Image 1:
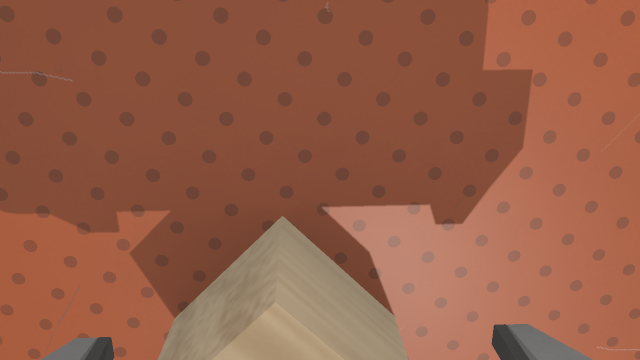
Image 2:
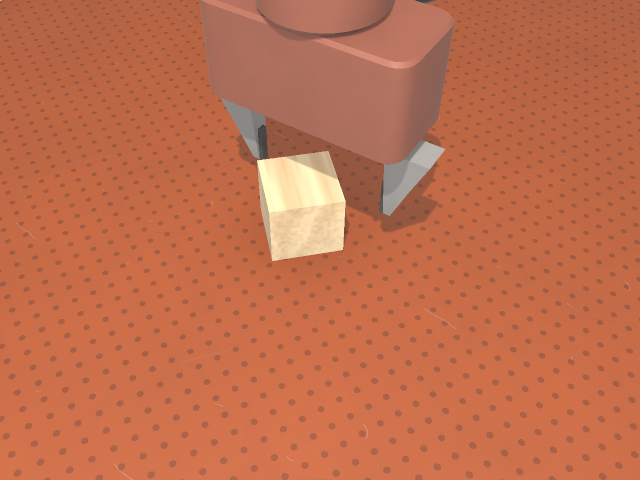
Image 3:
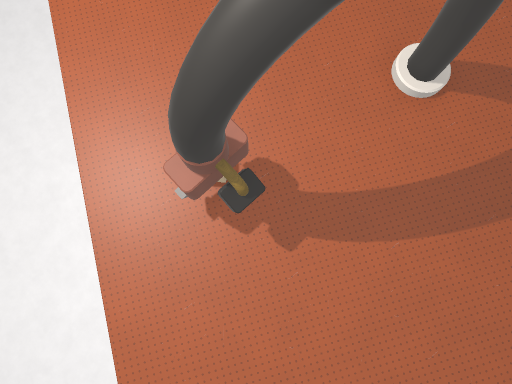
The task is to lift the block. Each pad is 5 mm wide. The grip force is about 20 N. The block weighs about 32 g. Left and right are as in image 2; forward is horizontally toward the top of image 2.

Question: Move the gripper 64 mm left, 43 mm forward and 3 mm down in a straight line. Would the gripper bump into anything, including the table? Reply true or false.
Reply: true
